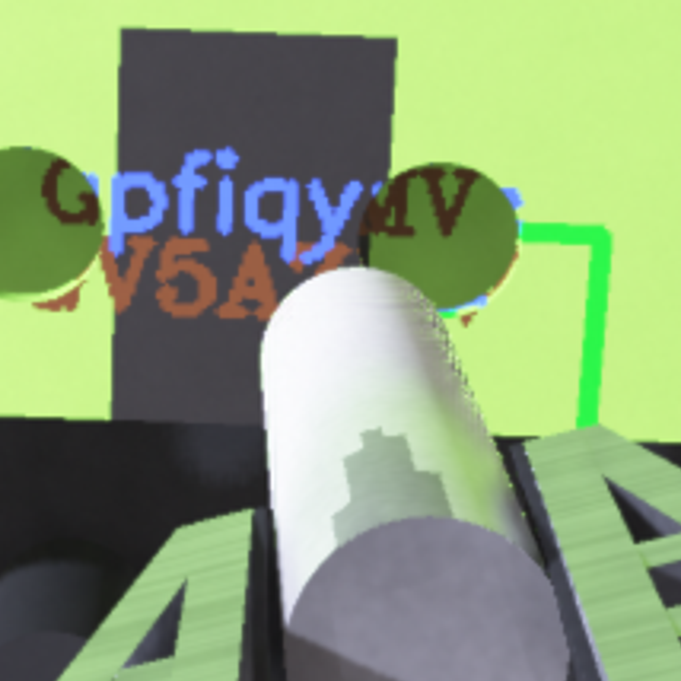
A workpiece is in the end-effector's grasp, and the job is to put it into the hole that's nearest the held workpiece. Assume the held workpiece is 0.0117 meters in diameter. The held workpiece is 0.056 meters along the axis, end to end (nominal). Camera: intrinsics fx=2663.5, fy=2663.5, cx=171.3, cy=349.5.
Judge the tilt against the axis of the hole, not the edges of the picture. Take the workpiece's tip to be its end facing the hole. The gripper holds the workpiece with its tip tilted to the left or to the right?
The tip is tilted to the left.
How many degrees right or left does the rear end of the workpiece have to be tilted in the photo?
2° left.
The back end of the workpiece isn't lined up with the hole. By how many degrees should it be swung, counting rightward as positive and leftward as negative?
-2°
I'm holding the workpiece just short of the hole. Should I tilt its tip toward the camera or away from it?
Toward the camera.
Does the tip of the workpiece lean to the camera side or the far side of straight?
It leans to the far side, by 5°.
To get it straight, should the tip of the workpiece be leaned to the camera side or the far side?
Lean it 5° to the camera side.
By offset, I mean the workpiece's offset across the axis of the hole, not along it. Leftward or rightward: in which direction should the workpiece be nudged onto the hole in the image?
Rightward
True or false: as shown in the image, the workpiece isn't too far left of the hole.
False
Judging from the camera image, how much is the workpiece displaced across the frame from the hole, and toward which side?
7 mm toward the left
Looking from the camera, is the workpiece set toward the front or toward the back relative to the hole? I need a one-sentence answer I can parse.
It is set toward the front.
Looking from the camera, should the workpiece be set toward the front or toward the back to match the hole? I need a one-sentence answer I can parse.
It should be set toward the back.
